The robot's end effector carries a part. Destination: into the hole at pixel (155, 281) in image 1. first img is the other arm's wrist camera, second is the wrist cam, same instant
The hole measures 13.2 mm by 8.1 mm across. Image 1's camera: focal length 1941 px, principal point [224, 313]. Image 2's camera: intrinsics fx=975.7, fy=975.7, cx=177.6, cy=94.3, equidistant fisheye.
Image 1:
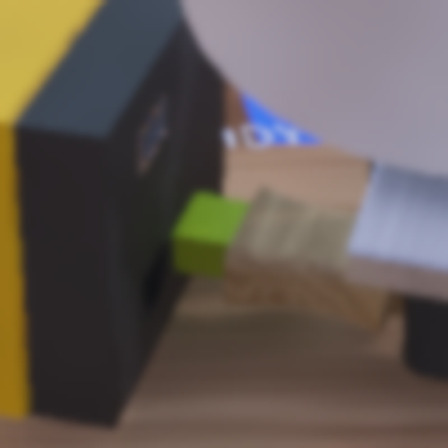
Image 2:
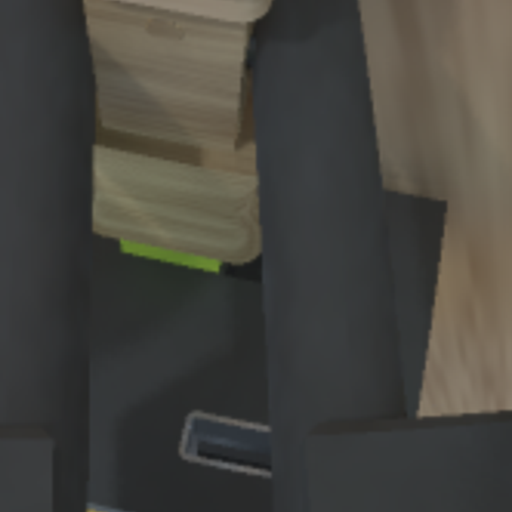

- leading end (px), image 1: [184, 234]
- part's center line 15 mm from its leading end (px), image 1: [275, 250]
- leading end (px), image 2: [177, 236]
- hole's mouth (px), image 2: [278, 257]
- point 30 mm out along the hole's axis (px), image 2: [297, 158]
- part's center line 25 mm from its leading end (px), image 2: [176, 151]
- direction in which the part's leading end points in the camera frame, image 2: [0.00, 0.50, 0.86]
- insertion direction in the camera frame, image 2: [0.03, 0.49, 0.87]
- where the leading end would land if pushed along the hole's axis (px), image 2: [177, 238]
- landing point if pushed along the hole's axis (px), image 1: [179, 233]

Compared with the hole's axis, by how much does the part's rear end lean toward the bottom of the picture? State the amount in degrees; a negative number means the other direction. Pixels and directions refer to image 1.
1

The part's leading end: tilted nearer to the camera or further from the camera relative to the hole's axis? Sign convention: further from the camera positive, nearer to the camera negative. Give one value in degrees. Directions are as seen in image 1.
0

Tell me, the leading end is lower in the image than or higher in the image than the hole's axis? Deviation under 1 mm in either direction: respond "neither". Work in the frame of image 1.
higher

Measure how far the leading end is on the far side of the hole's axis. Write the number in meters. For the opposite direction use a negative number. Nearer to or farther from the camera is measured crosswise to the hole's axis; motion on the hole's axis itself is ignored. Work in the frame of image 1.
0.011

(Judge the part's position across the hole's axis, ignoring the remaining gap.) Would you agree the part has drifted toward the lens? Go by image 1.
No

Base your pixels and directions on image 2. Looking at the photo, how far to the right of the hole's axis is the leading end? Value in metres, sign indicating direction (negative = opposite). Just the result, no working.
-0.013

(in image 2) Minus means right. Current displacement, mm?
13 mm
